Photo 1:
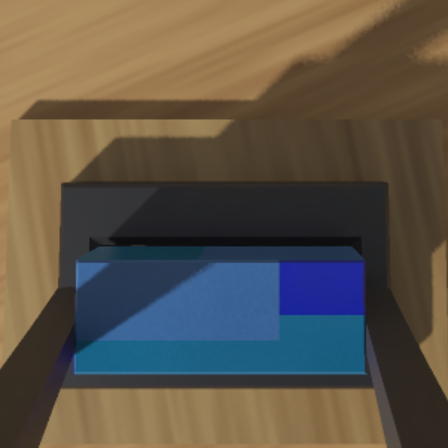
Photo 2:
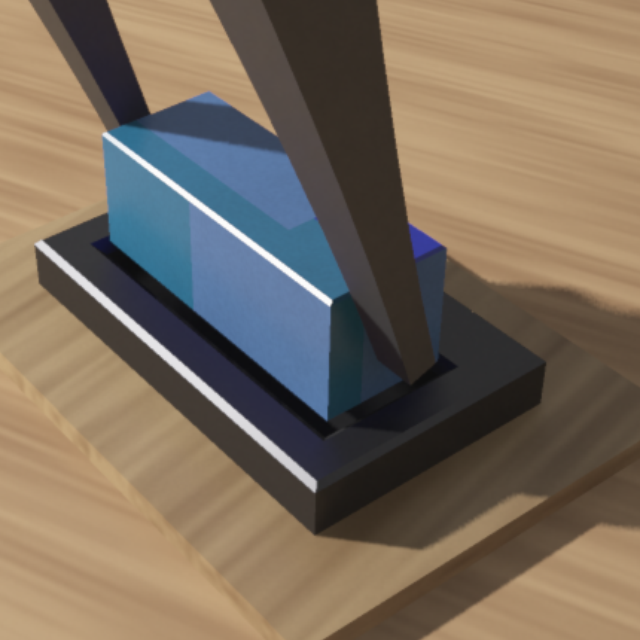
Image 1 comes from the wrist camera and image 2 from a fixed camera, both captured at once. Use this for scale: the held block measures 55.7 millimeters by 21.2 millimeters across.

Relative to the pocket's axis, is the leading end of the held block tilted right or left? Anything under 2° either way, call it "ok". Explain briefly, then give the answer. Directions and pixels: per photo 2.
Leading end at (264, 299)
20 mm back along its center line: (263, 194)
If it were straight, that would be at (263, 194)
The difference has a component of 0.1 px right
At about 6.71 px/mm, that's 0.1 / 6.71 = 0.0 mm
Its back end leans asin(0.0 / 20) = 0° that way
=> ok
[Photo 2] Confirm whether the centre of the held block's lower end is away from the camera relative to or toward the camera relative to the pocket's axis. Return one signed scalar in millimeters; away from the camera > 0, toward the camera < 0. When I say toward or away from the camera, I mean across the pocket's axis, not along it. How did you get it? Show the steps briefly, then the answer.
Leading end at (264, 299), pocket at (263, 301)
Gap along the axis ≈ 0.2 mm
Pushed straight in, it lands at (264, 300)
Its miss has a component of 0.7 px away from the camera
Scale that way ≈ 3.92 px/mm
Offset = 0.7 / 3.92 = 0.2 mm
=> 0.2
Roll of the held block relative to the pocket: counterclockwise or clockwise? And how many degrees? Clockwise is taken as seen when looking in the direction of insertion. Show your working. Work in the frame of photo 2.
Across its leading end, its midline runs from (212, 324) to (314, 275)
Matched to the pocket, that would run from (212, 324) to (314, 275)
So it's rolled about 0°
=> 0°
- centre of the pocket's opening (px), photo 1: (225, 296)
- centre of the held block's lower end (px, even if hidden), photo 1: (225, 295)
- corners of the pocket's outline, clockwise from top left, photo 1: (98, 246), (352, 246), (354, 348), (95, 348)
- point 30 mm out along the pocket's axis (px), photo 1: (217, 328)
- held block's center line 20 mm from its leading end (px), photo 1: (220, 315)
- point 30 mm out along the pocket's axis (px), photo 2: (261, 138)
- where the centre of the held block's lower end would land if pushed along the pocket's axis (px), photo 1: (225, 295)
